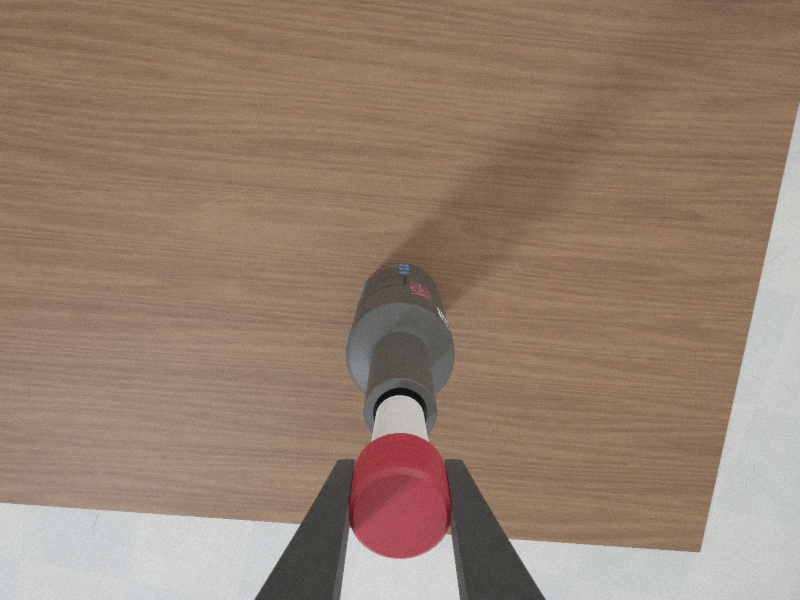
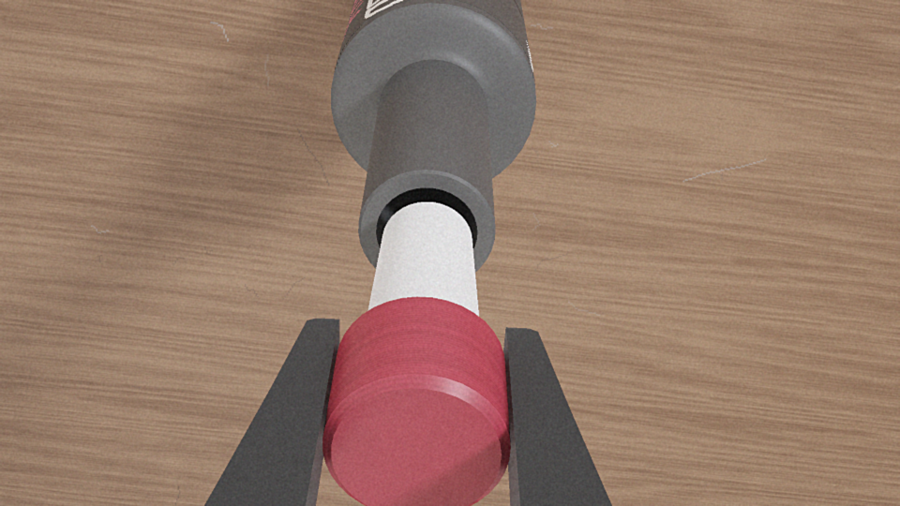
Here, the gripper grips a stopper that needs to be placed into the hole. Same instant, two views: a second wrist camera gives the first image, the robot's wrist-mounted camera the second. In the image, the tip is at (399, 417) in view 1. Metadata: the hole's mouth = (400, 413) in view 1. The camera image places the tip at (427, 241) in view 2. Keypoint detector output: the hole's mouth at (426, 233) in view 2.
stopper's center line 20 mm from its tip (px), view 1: (399, 455)
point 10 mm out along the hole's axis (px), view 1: (400, 430)
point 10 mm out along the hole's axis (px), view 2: (424, 269)
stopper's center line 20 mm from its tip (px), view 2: (423, 323)
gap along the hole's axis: 2.6 mm
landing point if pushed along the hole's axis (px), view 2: (427, 232)
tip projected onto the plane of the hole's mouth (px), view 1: (399, 413)

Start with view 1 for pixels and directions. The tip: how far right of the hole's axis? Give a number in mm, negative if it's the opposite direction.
-0.1
